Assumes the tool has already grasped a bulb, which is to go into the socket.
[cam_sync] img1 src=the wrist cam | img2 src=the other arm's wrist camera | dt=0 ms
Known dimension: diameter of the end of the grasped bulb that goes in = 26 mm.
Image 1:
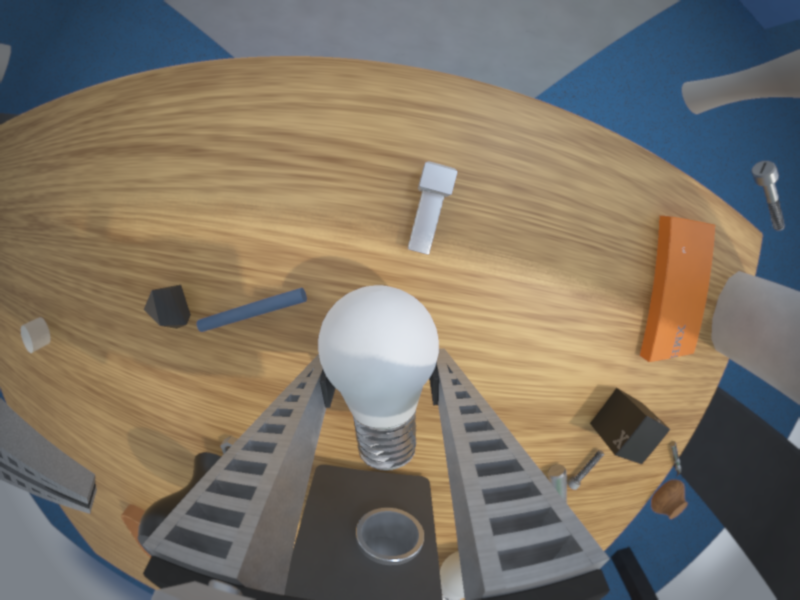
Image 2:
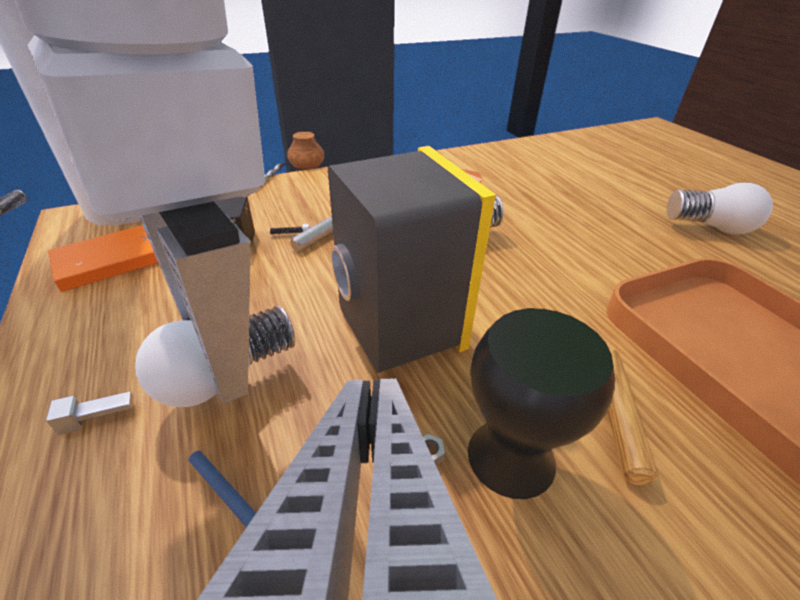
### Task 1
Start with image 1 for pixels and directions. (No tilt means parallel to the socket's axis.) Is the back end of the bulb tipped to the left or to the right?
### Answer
left

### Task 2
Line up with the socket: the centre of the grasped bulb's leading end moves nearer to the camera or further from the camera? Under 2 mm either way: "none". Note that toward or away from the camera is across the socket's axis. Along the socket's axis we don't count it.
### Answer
nearer

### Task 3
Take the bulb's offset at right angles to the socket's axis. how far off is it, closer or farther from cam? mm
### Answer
farther, 20.6 mm

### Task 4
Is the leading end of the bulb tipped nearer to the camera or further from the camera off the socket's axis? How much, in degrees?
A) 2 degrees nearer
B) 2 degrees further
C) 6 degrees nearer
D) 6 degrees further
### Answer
D

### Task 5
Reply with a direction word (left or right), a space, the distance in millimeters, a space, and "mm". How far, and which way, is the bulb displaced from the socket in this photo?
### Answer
left 9.1 mm
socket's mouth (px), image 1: (390, 532)
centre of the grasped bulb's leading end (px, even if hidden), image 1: (387, 449)
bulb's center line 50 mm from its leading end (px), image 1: (379, 354)
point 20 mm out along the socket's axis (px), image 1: (396, 509)
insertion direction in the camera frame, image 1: [-0.15, 0.95, 0.27]
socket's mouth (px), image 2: (340, 273)
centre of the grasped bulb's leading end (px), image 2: (286, 326)
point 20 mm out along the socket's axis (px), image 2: (305, 282)
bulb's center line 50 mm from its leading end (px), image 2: (192, 360)
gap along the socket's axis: 35.4 mm
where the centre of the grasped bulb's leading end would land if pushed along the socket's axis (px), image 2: (346, 309)
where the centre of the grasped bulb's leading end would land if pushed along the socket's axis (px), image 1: (378, 497)
